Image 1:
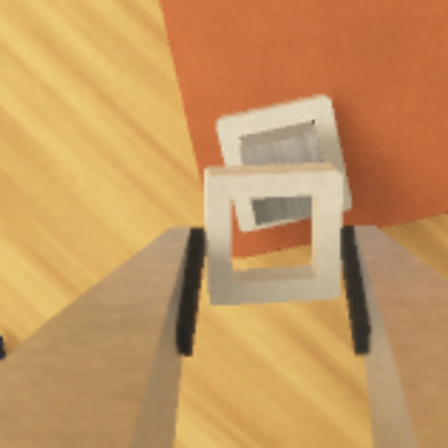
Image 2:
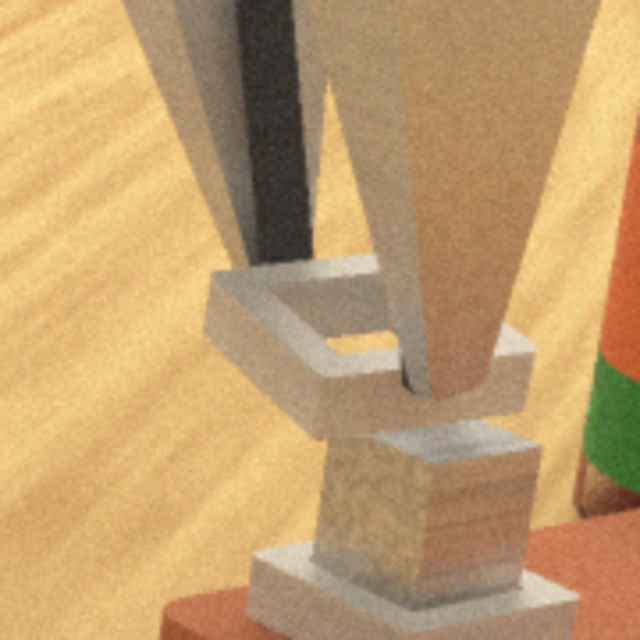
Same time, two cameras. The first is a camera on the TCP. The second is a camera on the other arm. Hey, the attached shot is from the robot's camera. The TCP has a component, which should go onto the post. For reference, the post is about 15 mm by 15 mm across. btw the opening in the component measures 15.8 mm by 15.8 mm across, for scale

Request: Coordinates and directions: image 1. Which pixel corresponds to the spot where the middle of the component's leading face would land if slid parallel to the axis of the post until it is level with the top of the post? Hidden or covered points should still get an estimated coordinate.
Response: [269, 220]
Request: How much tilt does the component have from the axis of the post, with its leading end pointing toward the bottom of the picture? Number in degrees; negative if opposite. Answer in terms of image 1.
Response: -4
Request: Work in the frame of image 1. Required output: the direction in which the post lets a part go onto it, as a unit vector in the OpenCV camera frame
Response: [0.01, -0.16, 0.99]
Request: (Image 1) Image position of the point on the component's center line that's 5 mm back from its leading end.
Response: [273, 236]
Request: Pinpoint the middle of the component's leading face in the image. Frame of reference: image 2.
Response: [360, 373]
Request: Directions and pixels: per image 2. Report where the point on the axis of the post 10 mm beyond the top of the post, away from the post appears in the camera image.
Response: [451, 336]
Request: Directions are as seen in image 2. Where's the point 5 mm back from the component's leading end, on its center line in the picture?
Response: [368, 328]
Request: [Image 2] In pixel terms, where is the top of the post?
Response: [436, 432]
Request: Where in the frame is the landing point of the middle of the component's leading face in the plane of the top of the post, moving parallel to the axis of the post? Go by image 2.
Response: [352, 427]
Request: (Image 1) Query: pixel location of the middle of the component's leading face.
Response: [269, 227]
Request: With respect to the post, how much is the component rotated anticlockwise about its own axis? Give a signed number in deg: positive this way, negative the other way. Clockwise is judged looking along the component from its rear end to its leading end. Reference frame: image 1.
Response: -12
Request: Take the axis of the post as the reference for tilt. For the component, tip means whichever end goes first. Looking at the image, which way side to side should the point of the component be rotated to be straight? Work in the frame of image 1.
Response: Right
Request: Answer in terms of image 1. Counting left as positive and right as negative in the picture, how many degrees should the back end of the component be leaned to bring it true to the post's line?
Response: 8°
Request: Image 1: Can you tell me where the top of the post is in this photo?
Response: [286, 179]
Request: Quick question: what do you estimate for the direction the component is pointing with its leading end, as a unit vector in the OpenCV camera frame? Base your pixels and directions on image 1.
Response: [-0.14, -0.22, 0.97]
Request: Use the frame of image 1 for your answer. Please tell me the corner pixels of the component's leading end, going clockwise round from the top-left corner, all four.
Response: [203, 166], [334, 161], [332, 284], [206, 291]
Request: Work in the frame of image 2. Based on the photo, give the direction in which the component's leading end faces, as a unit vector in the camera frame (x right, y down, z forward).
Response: [-0.07, 0.84, 0.53]
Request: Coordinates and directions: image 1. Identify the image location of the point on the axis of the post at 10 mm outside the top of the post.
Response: [287, 190]
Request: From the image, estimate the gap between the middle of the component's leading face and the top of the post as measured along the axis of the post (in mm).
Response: 5.6
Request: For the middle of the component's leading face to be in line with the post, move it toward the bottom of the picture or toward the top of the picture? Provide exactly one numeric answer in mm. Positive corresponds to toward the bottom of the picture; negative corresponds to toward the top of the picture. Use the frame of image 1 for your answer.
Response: -7.9
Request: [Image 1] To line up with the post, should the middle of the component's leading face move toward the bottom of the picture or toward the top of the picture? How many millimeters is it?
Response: 7.9 mm up
